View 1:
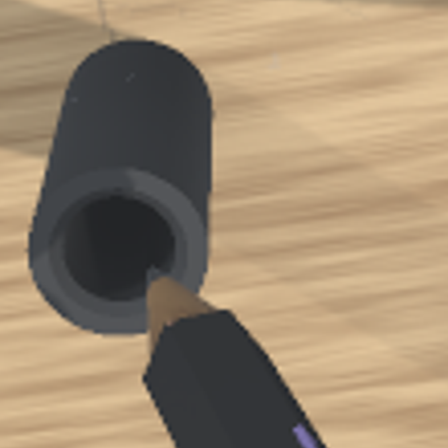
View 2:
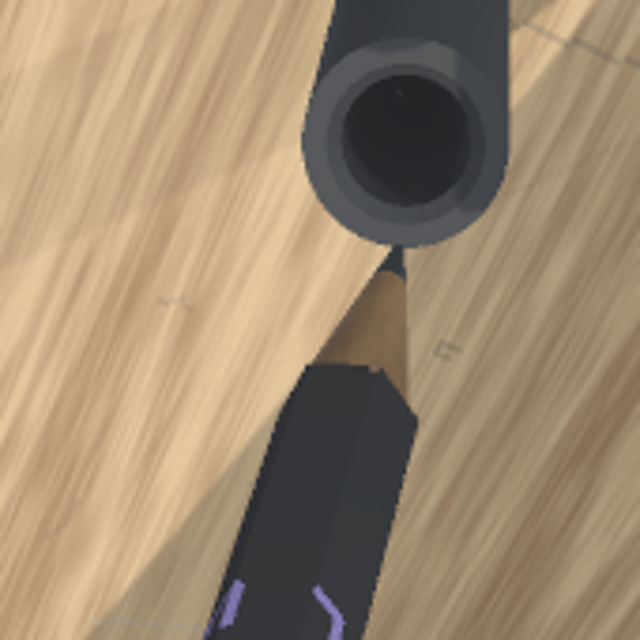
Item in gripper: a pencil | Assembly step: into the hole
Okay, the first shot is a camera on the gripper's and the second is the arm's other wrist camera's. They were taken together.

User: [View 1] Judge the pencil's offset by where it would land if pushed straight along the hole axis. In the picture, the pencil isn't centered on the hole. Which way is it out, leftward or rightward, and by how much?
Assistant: Rightward, 2.9 mm
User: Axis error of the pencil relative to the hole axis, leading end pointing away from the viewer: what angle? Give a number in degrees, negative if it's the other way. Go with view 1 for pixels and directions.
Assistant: 2.2
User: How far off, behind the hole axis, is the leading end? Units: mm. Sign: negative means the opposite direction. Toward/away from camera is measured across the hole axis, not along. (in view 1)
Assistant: -2.5
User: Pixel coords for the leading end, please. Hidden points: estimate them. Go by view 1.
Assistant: (152, 272)
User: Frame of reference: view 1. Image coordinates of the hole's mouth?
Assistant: (118, 253)
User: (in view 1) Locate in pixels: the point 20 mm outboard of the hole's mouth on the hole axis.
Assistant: (105, 345)
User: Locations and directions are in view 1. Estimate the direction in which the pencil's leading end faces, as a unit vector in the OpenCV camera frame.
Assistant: [-0.32, -0.34, 0.89]
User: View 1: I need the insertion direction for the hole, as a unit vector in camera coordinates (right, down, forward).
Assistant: [-0.10, -0.35, 0.93]
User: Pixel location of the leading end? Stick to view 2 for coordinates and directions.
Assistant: (398, 250)
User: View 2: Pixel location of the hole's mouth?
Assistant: (405, 146)
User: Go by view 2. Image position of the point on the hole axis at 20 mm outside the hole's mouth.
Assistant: (392, 246)
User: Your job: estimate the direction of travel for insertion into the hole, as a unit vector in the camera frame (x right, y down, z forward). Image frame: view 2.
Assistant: [0.06, -0.60, 0.80]
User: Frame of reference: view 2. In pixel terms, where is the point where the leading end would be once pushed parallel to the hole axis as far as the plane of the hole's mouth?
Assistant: (404, 199)
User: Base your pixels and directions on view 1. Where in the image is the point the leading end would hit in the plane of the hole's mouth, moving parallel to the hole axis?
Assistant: (156, 229)
